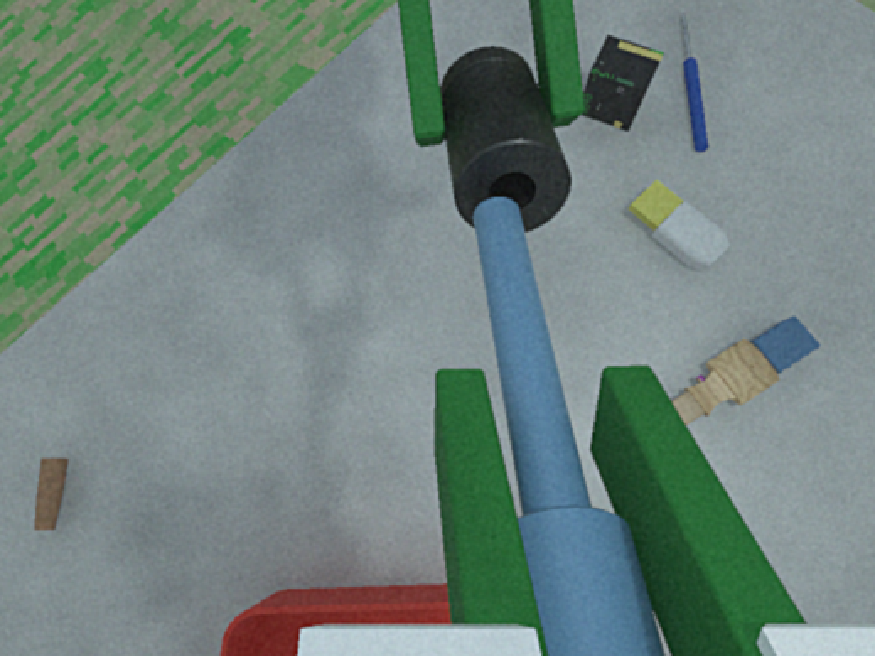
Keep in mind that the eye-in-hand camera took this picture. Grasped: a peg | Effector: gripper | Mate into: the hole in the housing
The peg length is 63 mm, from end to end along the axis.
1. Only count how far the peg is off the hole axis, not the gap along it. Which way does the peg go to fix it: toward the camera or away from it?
Toward the camera, 1 mm.
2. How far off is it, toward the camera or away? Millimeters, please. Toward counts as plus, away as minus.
-1 mm
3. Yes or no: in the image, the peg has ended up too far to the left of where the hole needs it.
Yes
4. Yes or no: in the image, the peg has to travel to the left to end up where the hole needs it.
No
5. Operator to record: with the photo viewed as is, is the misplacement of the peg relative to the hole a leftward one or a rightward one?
Leftward
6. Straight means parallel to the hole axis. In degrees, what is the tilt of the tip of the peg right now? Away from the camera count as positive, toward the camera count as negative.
-2.0°
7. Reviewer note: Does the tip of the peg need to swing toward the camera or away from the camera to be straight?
The tip needs to swing 2.0° away from the camera.
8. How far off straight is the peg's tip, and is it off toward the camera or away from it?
2.0°, toward the camera
